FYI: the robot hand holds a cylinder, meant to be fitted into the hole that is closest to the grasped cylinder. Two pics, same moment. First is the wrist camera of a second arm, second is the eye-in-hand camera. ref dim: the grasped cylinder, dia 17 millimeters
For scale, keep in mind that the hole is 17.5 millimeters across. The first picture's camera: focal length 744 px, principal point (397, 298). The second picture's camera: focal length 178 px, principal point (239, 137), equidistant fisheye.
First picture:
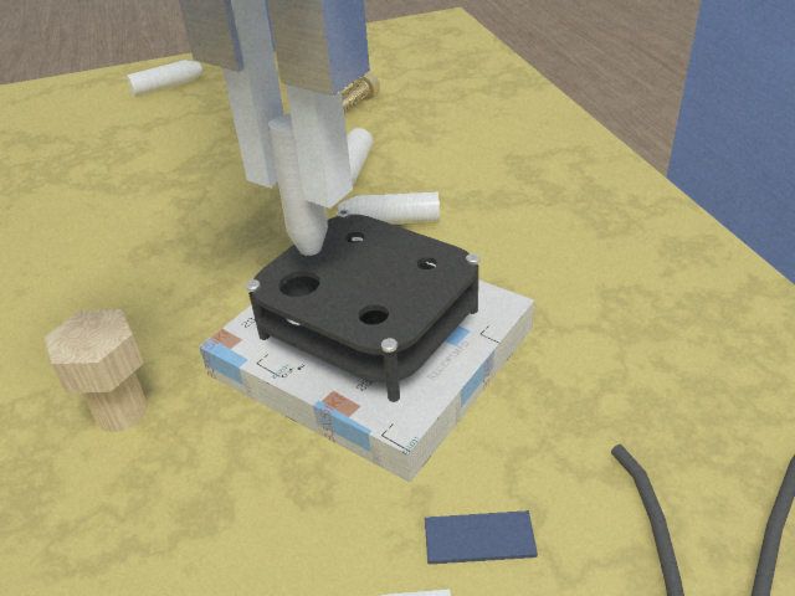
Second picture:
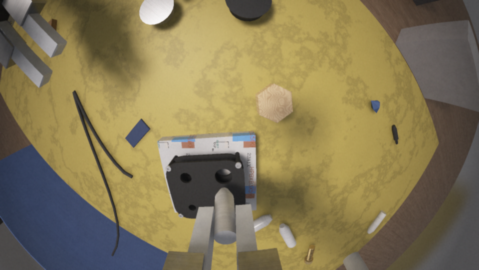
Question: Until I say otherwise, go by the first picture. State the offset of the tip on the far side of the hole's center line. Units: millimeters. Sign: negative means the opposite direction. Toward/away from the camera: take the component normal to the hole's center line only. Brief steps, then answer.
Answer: The first picture: tip at (310, 249), hole at (299, 283)
The second picture: tip at (224, 191), hole at (223, 176)
Let g be the gap along the axis, d the offset away from the first picture's camera, and s the offset to the right in the first picture
s ≈ 7.0 mm
In the first picture it looks 13.2 mm out along the axis: 0.79 g + 0.61 d - 0.01 s = 13.2
In the second picture it looks 1.6 mm across the axis (right is positive): 0.82 d - 0.57 s = 1.6
Solving: g = 11.5 mm, d = 6.8 mm
Answer: 6.8
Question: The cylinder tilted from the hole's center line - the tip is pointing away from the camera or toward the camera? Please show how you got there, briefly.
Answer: If it were straight, the cylinder would be seen about 55° from end-on
It's seen about 59° from end-on
Its tail end leans 59 - 55 = 4° away from the camera, so its tip points toward the camera
Answer: toward
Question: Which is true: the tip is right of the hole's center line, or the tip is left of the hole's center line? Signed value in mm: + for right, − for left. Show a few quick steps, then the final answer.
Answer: Tip at (310, 249), hole at (299, 283)
Gap along the axis ≈ 11.5 mm
Pushed straight in, it lands at (314, 271)
Its miss has a component of 16.7 px right
Scale that way ≈ 2.37 px/mm
Offset = 16.7 / 2.37 = 7.0 mm
Answer: 7.0
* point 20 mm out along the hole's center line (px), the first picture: (292, 244)
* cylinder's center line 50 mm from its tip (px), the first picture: (293, 137)
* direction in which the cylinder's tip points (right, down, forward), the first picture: [0.06, 0.81, 0.58]
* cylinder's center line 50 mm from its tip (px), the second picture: (225, 231)
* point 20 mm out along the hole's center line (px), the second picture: (222, 187)
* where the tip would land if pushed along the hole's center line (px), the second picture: (224, 184)
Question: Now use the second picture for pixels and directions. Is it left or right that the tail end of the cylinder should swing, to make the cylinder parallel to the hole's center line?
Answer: left
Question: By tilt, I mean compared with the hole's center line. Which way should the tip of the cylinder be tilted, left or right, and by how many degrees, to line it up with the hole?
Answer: Right, 3 degrees
